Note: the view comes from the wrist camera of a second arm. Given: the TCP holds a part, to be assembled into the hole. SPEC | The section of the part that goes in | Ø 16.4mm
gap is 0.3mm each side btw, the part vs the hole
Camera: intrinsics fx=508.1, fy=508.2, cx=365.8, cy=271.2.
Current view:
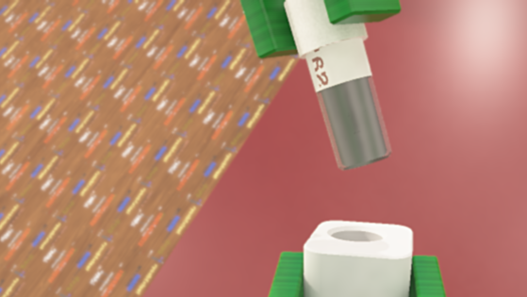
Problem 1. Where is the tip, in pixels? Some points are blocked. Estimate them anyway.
(365, 162)

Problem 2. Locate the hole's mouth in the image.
(357, 233)

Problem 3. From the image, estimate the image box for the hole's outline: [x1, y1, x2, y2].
[330, 226, 383, 240]

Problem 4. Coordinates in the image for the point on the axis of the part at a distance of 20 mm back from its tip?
(346, 94)

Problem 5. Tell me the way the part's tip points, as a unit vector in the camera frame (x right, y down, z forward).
[0.27, 0.92, 0.28]

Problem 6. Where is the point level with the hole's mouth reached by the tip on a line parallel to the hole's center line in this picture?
(362, 238)

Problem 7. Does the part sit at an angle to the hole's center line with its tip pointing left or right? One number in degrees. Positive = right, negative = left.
19

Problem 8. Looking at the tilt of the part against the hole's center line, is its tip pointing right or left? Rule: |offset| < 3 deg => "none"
Right

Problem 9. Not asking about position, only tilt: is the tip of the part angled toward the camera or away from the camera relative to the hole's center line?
Toward

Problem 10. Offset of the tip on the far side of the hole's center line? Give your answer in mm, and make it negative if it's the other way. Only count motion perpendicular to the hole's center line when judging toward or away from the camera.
-6

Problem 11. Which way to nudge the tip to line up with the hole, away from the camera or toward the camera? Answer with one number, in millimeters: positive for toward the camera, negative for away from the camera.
-6
